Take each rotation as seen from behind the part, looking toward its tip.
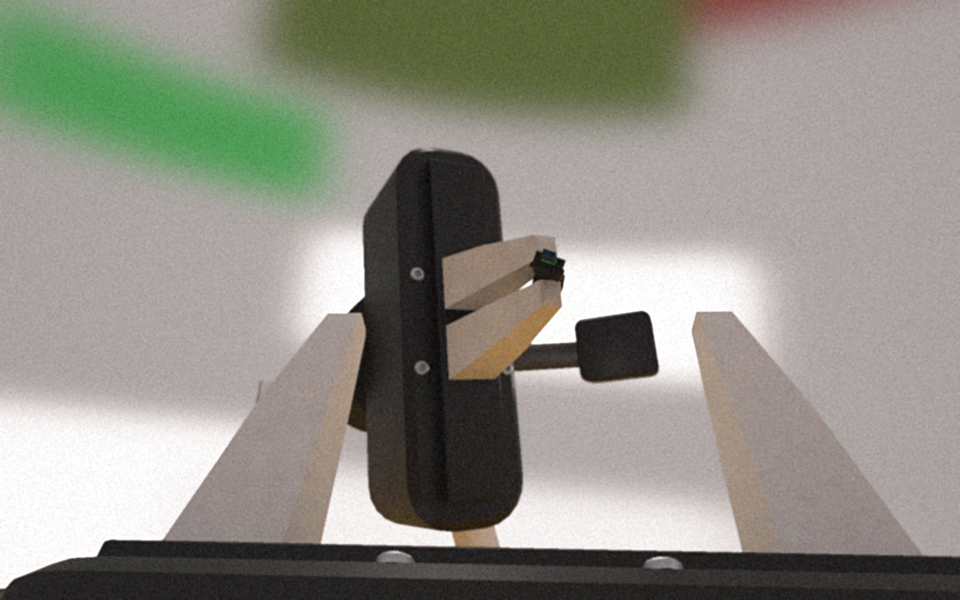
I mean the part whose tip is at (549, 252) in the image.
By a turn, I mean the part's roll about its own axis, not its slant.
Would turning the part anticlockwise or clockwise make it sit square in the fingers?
clockwise
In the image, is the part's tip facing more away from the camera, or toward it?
toward
